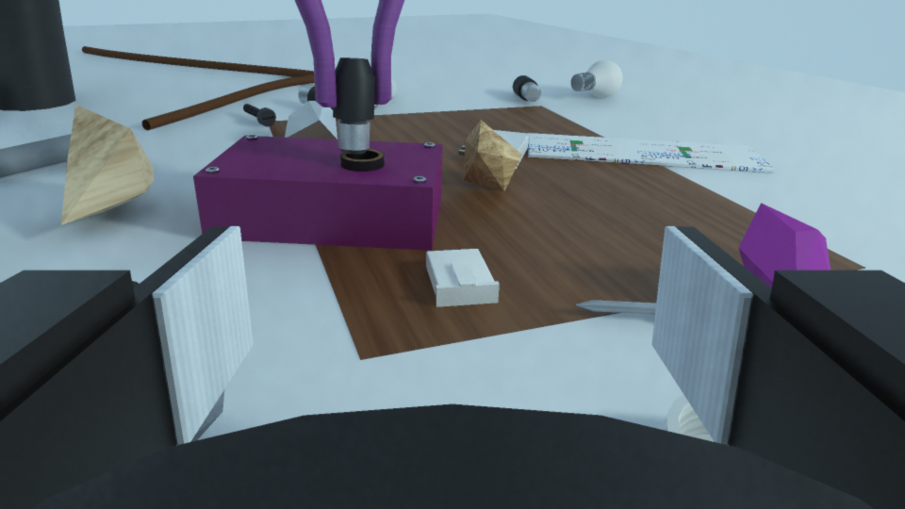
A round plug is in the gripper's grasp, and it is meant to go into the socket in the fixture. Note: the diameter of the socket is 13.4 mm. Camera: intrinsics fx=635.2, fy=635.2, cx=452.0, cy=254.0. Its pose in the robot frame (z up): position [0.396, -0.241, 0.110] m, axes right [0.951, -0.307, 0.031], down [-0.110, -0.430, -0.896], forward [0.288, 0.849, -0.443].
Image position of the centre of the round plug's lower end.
[353, 152]
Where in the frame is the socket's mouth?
[362, 154]
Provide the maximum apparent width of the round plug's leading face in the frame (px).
22
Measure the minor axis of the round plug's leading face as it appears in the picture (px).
4
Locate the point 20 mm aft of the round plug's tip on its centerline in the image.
[353, 102]
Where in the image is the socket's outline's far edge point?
[362, 150]
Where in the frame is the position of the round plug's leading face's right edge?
[364, 152]
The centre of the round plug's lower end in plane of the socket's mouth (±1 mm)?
Yes
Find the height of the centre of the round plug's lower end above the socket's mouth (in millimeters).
0.7
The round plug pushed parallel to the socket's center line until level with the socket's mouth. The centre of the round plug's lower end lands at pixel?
[353, 153]
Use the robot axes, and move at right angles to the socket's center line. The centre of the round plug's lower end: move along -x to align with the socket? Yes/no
No
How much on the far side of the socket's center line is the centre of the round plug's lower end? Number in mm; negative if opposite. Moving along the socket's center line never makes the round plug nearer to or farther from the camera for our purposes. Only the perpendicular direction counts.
+1.7
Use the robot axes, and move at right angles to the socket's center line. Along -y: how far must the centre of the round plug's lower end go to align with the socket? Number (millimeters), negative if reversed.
+2.3
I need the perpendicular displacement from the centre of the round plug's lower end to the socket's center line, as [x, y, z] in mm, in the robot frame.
[3.2, -2.3, 0.0]
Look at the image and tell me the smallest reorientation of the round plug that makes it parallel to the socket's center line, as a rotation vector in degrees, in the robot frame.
[7, -4, 0]
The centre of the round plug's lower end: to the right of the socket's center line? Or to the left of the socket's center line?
Left
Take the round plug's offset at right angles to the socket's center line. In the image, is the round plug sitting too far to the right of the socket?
No
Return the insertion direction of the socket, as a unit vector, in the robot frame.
[0.00, 0.00, -1.00]
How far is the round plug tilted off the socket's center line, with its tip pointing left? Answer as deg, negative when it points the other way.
+3
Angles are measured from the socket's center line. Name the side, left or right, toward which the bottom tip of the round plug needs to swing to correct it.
right
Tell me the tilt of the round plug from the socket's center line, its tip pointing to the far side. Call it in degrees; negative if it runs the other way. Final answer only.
-7
